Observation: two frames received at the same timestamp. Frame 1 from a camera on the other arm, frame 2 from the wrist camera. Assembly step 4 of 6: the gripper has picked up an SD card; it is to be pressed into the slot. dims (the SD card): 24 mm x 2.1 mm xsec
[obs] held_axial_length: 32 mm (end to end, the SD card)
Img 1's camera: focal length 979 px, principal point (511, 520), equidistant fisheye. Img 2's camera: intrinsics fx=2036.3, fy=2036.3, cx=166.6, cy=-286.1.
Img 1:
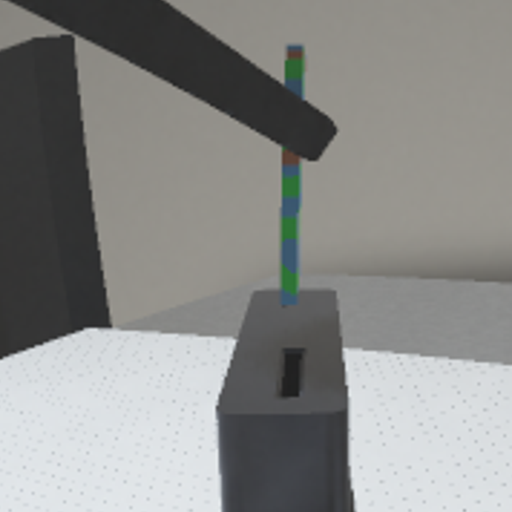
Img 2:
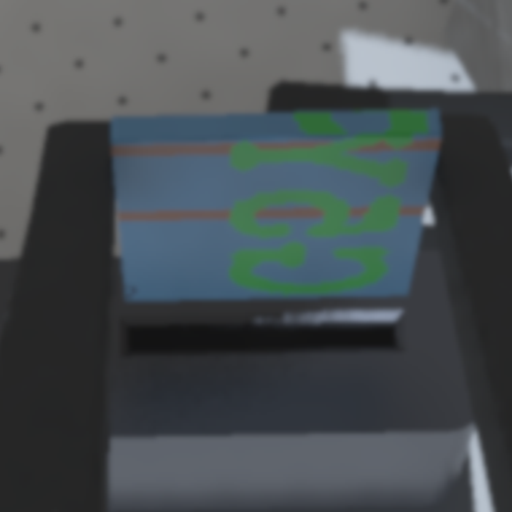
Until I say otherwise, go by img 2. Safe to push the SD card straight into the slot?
Yes. It's lined up and straight, so push it straight in.

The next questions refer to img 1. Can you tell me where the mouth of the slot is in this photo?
(291, 370)

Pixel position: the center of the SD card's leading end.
(291, 288)

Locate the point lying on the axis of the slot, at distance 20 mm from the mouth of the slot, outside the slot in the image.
(291, 226)

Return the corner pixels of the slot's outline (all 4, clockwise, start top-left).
(285, 349), (301, 349), (299, 396), (279, 396)

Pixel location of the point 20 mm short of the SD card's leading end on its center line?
(293, 140)

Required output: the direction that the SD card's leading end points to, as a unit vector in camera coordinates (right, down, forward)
[-0.06, 0.92, 0.40]

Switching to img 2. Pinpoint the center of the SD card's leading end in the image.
(265, 287)

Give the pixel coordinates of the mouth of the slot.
(261, 333)

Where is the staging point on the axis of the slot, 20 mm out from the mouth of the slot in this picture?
(267, 249)

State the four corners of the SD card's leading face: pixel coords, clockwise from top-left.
(125, 277), (405, 272), (407, 296), (125, 301)

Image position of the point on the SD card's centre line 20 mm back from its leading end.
(271, 191)

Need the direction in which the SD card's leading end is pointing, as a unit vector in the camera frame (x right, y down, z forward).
[0.02, 0.60, 0.80]

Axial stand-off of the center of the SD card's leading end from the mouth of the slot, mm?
11.5 mm

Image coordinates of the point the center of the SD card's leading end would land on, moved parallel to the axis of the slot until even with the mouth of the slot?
(262, 333)

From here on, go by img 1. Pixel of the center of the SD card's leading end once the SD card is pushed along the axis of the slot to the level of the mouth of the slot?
(291, 371)
